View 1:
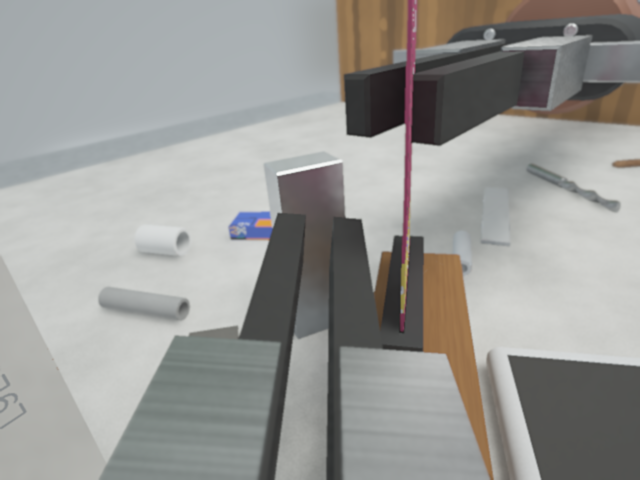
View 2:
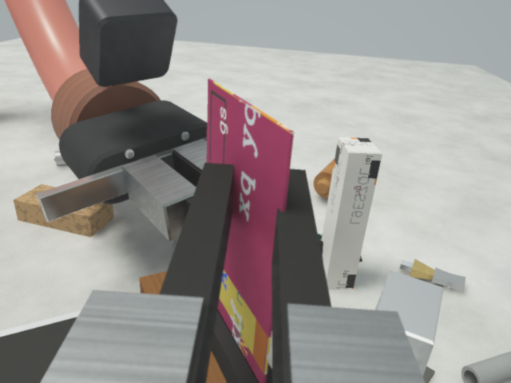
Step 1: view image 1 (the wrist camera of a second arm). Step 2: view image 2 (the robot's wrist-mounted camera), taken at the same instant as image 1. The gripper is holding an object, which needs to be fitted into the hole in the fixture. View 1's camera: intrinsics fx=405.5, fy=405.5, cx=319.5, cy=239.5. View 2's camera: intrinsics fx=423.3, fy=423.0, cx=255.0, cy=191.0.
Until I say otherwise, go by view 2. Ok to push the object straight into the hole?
Yes. It's lined up and straight, so push it straight in.
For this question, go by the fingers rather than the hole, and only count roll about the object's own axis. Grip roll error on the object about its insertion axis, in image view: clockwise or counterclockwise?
counterclockwise
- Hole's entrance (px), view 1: (405, 279)
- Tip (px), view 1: (405, 279)
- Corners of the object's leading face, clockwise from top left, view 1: (407, 243), (409, 243), (403, 328), (400, 328)
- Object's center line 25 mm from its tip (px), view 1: (407, 211)
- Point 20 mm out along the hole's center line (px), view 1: (406, 226)
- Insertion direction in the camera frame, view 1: [0.07, 0.88, 0.46]
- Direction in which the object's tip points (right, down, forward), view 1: [0.07, 0.88, 0.46]
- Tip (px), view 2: (230, 330)
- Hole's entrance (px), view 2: (230, 330)
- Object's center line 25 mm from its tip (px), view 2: (233, 275)
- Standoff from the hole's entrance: 0.2 mm
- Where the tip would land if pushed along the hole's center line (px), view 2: (230, 330)
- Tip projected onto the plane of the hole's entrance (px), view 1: (405, 279)
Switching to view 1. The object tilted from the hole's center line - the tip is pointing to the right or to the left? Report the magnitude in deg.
0°
